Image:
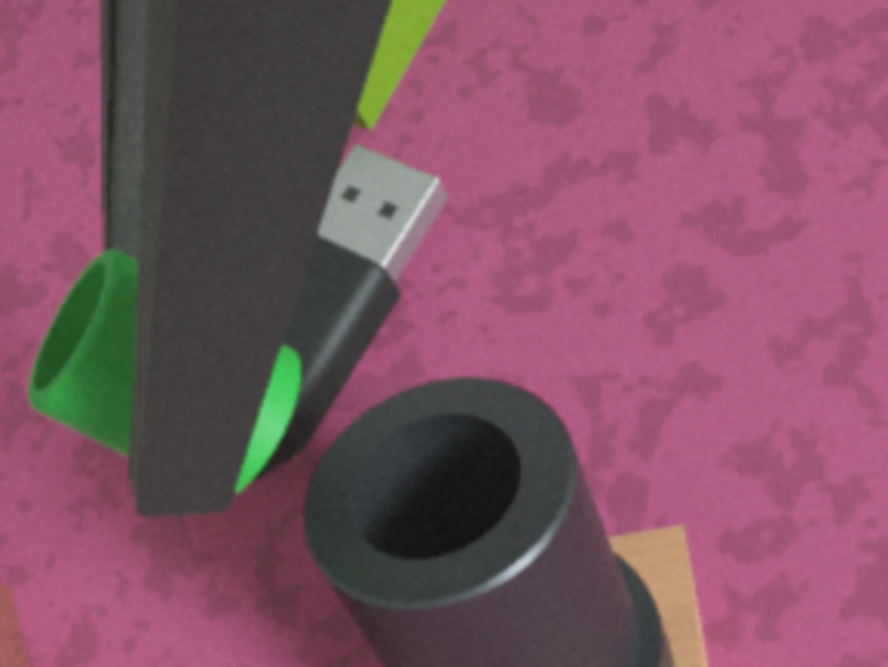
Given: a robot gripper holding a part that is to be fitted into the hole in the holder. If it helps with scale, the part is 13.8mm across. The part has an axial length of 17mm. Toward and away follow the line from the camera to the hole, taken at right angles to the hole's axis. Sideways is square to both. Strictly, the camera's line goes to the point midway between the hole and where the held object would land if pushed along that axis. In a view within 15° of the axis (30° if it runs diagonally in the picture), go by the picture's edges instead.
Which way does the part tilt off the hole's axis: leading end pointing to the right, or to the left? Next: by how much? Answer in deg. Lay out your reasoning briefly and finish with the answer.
Leading end at (250, 424)
10 mm back along its center line: (145, 367)
If it were straight, that would be at (198, 344)
The difference has a component of 59.9 px to the left
At about 12.89 px/mm, that's 59.9 / 12.89 = 4.6 mm
Its back end leans asin(4.6 / 10) = 27° that way, so its leading end points to the right
Answer: right, 27°
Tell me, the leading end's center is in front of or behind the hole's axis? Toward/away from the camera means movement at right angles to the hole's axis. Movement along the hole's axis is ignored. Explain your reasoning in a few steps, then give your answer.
Leading end at (250, 424), hole at (432, 484)
Gap along the axis ≈ 6.5 mm
Pushed straight in, it lands at (280, 470)
Its miss has a component of 88.7 px away from the viewer
Scale that way ≈ 9.01 px/mm
Offset = 88.7 / 9.01 = 9.8 mm
Answer: behind
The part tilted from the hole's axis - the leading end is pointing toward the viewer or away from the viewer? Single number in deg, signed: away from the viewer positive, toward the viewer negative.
-18
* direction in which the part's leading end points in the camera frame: [0.82, 0.41, 0.39]
